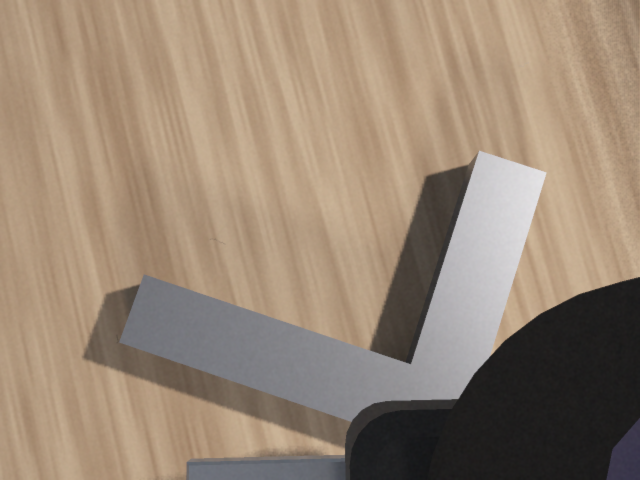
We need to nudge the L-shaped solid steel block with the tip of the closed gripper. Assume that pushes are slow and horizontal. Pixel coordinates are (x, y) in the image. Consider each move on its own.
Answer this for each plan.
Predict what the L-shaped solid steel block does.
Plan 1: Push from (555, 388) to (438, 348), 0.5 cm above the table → It slides along with almost no turn.
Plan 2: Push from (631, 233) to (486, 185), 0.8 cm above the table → It slides, and turns counterclockwise by about 20° (seen from above).
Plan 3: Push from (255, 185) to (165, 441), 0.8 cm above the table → It slides, and turns counterclockwise by about 40° (seen from above).
